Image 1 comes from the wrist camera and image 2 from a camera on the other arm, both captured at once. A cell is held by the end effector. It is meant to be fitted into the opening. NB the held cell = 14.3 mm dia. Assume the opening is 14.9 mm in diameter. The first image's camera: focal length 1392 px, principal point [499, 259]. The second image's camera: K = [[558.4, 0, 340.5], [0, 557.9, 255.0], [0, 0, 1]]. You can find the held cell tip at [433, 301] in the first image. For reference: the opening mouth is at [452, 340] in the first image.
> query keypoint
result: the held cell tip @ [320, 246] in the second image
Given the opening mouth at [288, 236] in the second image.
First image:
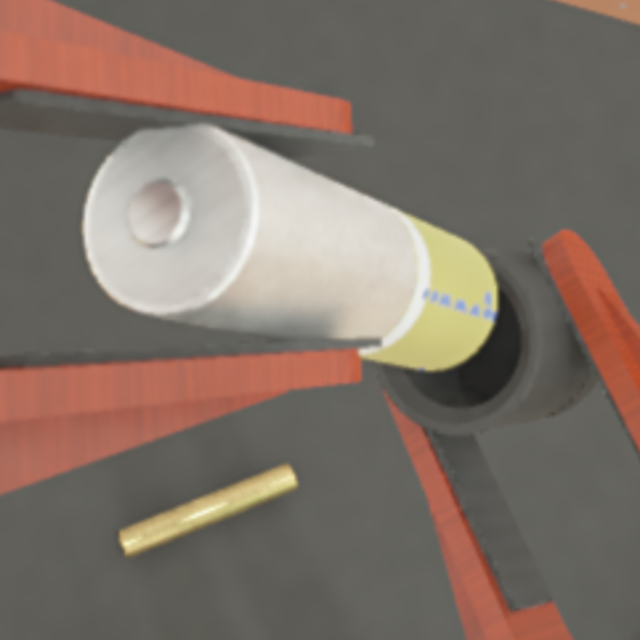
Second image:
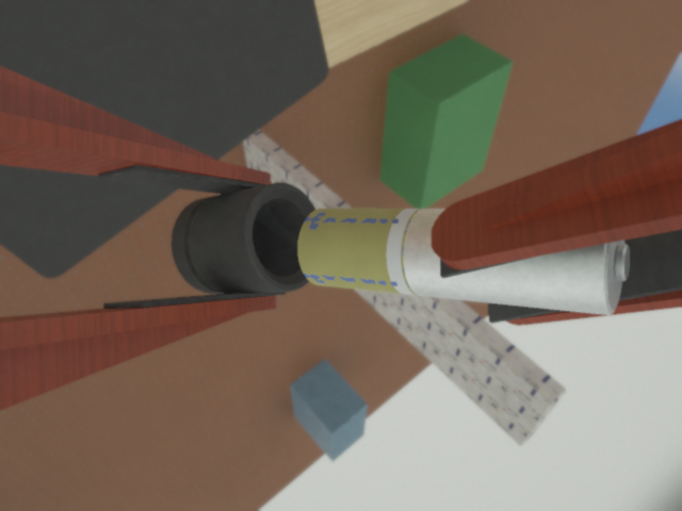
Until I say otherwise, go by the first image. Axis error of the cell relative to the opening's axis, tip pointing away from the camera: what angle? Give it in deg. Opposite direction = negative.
4

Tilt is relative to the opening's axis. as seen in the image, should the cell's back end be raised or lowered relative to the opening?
it should be lowered.

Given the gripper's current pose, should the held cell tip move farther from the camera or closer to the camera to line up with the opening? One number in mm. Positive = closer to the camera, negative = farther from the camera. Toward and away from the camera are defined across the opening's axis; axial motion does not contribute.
0

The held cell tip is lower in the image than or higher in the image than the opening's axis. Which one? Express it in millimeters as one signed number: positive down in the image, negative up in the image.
-4

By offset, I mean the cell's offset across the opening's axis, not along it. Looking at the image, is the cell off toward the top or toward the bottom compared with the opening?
It's off toward the top of the image.
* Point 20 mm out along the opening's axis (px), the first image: [362, 346]
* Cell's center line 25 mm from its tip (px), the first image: [325, 267]
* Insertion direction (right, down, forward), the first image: [0.39, 0.03, 0.92]
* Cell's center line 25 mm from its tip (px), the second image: [444, 253]
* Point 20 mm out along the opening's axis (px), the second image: [374, 226]
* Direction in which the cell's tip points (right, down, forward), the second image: [-0.82, -0.05, 0.58]
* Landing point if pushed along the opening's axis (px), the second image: [301, 248]
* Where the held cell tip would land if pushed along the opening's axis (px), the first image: [453, 301]

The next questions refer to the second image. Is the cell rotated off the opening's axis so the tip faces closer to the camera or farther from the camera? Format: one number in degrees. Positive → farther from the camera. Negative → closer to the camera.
-4

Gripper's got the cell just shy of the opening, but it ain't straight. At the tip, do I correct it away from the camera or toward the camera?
Away
